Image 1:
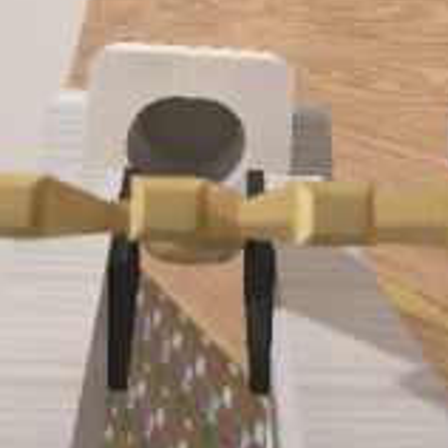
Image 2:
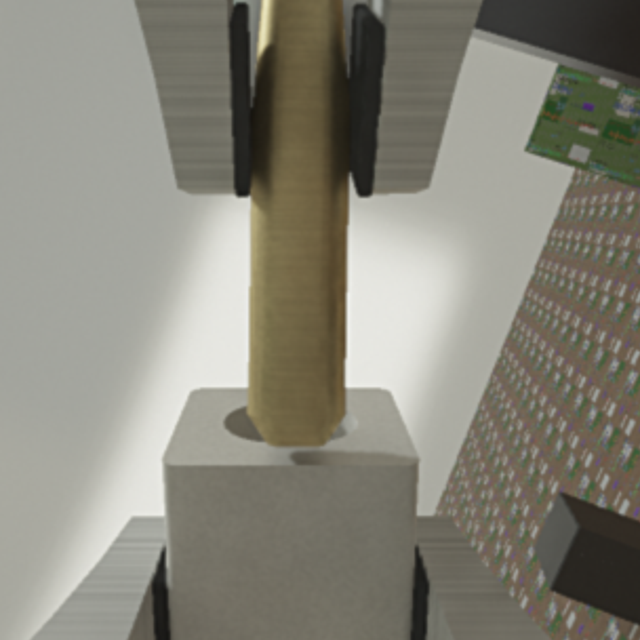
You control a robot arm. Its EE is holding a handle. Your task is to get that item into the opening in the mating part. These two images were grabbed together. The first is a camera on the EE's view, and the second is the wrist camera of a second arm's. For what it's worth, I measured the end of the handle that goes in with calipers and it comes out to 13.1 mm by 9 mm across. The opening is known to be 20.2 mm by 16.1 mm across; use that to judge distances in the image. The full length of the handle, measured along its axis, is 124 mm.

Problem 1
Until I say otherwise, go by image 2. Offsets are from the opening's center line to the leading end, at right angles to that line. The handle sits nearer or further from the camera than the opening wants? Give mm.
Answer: Nearer, 12.0 mm.

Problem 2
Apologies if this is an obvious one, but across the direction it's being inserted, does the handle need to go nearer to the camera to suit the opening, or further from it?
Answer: further

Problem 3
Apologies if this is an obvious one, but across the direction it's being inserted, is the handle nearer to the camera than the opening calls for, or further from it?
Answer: nearer

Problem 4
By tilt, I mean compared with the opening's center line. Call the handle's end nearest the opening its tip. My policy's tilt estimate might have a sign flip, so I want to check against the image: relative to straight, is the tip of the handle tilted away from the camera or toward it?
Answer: The tip is tilted toward the camera.

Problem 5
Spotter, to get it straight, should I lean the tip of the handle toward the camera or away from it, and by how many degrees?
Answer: Away from the camera, 13.1°

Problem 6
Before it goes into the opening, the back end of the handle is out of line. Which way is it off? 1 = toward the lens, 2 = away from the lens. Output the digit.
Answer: 2

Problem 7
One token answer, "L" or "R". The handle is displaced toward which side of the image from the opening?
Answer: R
